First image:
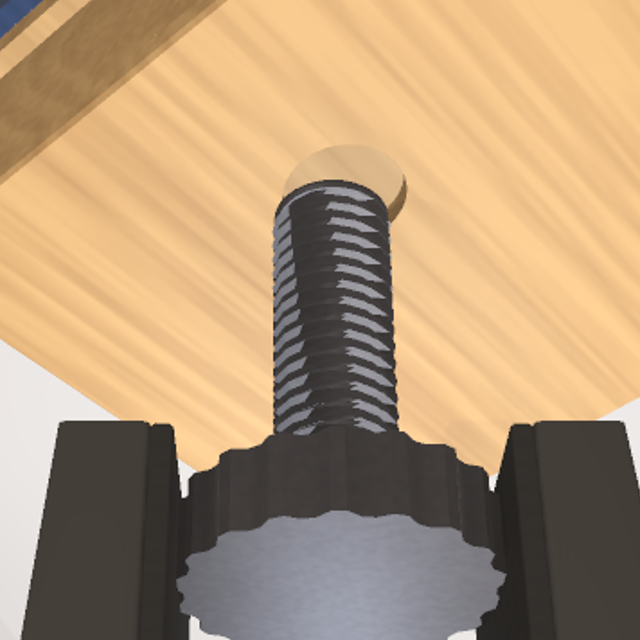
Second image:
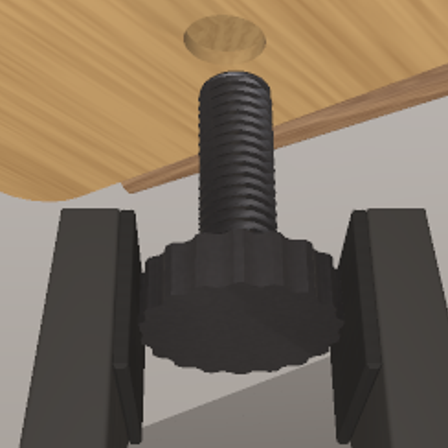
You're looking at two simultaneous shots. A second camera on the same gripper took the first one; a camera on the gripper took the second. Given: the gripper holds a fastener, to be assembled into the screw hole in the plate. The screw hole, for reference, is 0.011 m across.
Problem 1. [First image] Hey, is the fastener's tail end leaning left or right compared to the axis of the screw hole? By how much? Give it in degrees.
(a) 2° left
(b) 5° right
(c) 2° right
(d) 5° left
d
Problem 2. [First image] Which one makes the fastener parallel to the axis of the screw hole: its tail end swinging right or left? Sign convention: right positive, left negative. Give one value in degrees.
5
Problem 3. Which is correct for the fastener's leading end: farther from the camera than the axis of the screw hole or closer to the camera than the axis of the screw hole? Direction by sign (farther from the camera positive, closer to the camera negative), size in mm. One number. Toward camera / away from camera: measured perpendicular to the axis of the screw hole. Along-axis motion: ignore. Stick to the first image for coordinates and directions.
-3.1
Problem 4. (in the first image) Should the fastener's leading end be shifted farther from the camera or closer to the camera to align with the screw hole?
farther
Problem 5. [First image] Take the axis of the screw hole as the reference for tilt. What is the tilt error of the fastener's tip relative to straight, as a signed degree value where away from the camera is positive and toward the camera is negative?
-7°
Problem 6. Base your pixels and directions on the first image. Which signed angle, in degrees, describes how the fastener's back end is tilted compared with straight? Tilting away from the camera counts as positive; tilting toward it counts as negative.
+7°
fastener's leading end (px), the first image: (331, 217)
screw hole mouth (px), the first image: (344, 195)
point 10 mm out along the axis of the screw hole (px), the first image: (355, 273)
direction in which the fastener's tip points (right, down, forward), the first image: [0.00, -0.87, 0.49]
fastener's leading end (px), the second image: (235, 93)
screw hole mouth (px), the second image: (224, 41)
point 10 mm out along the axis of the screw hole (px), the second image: (220, 105)
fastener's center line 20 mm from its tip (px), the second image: (237, 219)
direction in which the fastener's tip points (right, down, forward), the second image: [0.00, -0.87, 0.49]
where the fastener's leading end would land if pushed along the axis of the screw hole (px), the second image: (237, 54)
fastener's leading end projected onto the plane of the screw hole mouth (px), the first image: (325, 169)
